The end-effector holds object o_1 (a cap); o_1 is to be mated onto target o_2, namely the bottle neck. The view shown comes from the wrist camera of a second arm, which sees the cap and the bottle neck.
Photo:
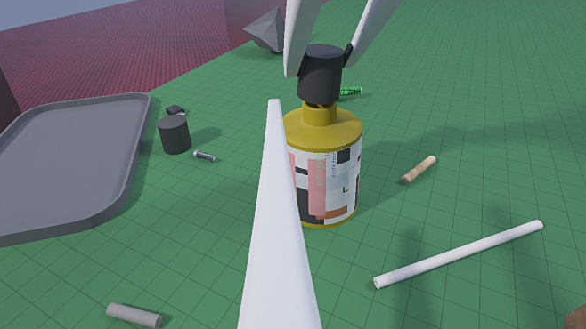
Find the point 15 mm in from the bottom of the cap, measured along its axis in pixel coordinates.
x=319, y=73
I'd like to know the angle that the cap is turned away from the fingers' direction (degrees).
30
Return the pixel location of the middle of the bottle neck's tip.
x=319, y=102
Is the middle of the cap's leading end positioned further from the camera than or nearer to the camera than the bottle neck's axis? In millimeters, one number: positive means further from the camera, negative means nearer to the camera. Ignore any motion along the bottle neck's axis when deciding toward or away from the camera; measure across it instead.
-1
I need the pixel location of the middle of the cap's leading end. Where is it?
x=318, y=95
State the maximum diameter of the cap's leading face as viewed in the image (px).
42
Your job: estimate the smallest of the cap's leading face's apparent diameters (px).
18
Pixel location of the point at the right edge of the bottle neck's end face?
x=336, y=101
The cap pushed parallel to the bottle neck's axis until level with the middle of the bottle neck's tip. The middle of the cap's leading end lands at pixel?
x=318, y=103
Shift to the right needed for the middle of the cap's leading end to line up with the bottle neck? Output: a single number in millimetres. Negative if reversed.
1
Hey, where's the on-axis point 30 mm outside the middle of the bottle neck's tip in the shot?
x=319, y=58
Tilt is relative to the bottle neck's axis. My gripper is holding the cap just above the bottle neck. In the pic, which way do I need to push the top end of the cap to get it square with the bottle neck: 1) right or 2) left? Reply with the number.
2
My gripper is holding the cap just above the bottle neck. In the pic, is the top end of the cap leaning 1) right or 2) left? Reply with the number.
1
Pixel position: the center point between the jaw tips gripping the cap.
x=319, y=70
